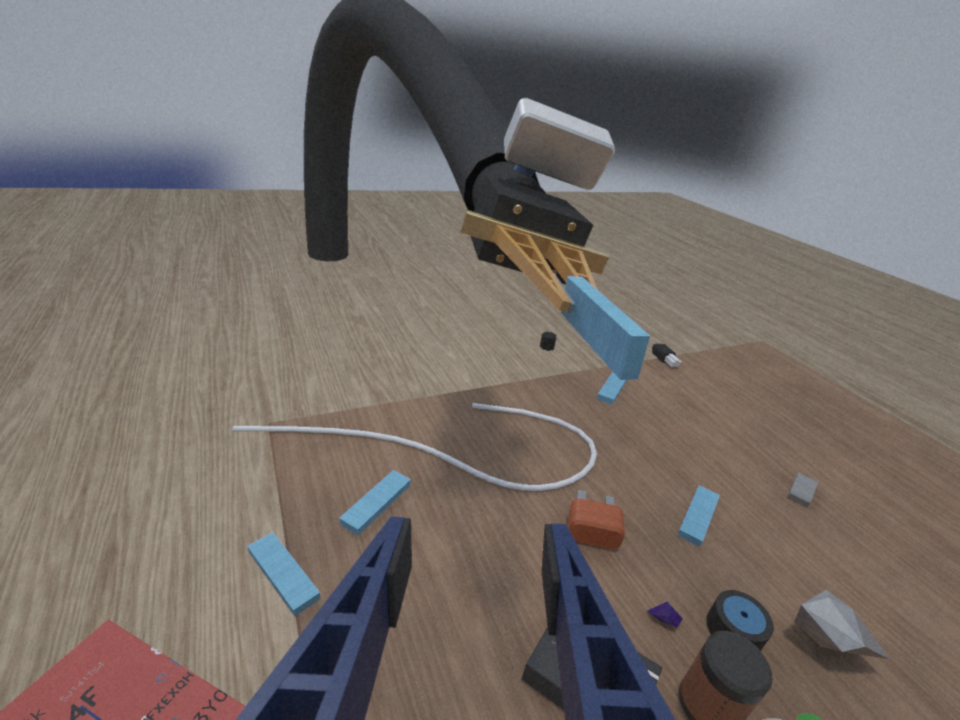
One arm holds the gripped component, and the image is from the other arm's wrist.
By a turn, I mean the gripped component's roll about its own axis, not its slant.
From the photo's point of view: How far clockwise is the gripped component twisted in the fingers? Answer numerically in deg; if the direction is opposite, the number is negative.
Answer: -12.9
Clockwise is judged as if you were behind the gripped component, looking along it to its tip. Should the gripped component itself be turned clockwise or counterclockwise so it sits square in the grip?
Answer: Counterclockwise
